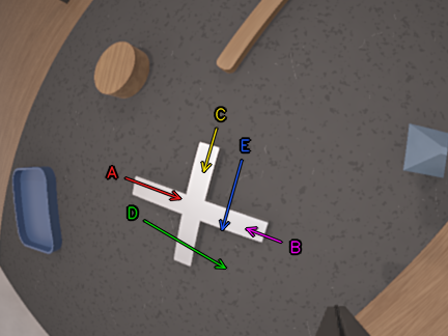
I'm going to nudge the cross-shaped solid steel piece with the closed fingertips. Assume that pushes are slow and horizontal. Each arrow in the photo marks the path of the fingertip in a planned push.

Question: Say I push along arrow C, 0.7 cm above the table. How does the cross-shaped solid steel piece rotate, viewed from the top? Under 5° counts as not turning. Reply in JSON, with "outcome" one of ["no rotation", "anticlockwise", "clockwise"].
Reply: {"outcome": "no rotation"}
